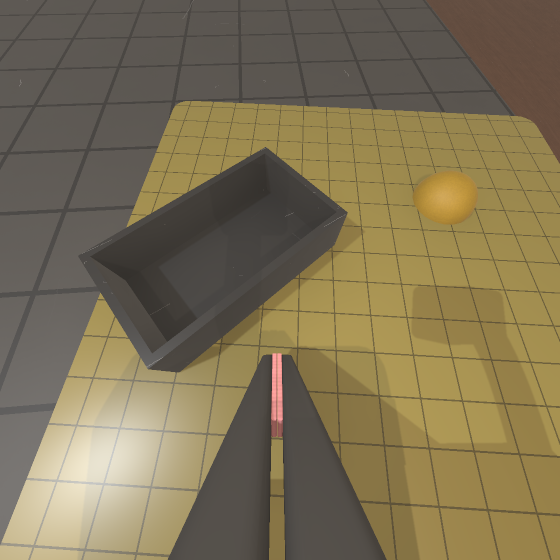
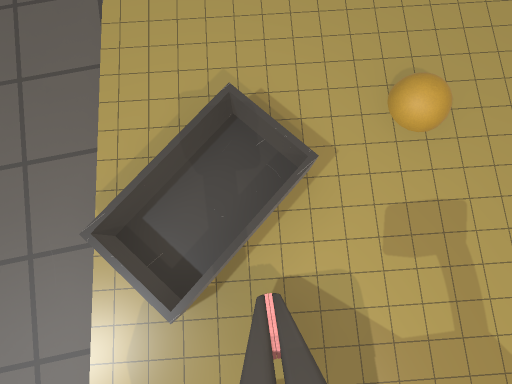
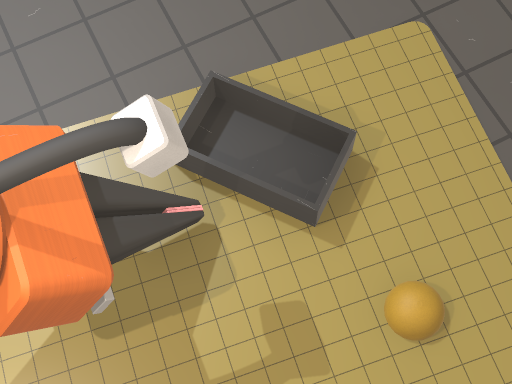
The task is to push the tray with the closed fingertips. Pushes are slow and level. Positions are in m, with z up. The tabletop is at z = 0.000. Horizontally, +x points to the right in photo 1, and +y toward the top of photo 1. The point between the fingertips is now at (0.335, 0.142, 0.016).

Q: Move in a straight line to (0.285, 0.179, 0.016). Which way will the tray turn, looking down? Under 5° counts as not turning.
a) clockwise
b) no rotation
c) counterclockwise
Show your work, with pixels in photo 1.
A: The push goes from (277, 361) to (176, 282).
In photo 1, it goes mostly left.
The center of mass is at (227, 253). Projected to the push's height, it's at (225, 248).
The push's line passes below the center of mass.
Pushing left, below the center of mass, turns it clockwise.
Answer: a

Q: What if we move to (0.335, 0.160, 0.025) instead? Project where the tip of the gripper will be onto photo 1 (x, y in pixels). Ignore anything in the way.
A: (277, 316)

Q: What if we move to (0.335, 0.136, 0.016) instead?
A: (277, 377)
